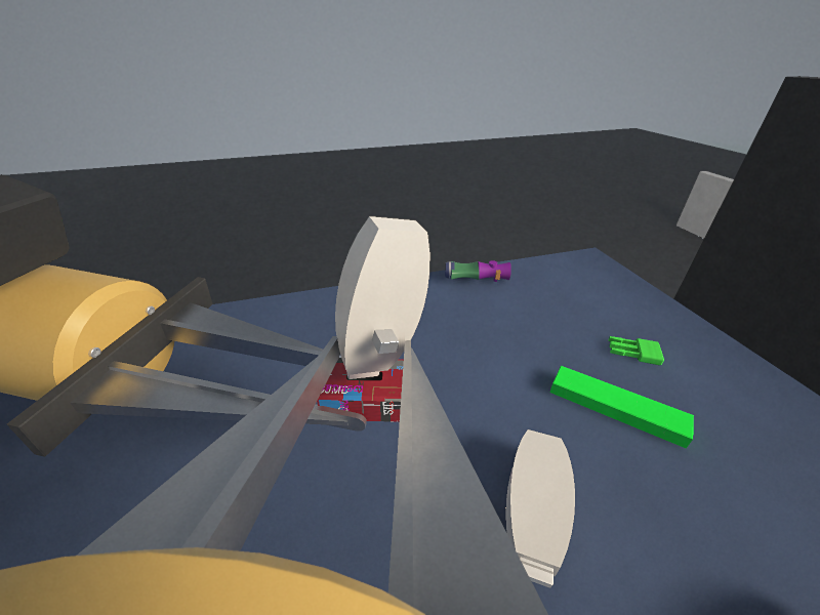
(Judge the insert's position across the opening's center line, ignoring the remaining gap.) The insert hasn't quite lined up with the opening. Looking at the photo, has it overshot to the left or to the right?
It has overshot to the left.
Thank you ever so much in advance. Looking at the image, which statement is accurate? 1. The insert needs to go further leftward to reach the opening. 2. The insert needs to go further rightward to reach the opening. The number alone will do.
2
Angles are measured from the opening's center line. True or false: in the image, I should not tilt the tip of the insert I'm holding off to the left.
True
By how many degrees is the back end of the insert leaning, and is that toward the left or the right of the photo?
13°, toward the right.
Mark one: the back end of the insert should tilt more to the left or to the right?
left
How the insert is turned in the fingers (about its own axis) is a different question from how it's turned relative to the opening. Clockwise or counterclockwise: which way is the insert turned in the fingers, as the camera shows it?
counterclockwise
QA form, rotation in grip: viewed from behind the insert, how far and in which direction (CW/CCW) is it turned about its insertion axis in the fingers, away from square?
24° CCW
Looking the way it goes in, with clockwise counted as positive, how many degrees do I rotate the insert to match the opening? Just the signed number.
+24
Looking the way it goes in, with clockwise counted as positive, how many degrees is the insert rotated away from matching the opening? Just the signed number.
-24
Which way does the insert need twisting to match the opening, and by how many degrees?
Clockwise, 24°
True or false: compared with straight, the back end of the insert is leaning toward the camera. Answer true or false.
false
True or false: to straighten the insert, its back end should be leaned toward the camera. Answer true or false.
true
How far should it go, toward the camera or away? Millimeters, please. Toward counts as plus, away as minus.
-1.5 mm
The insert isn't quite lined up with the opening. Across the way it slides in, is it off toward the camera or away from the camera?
toward
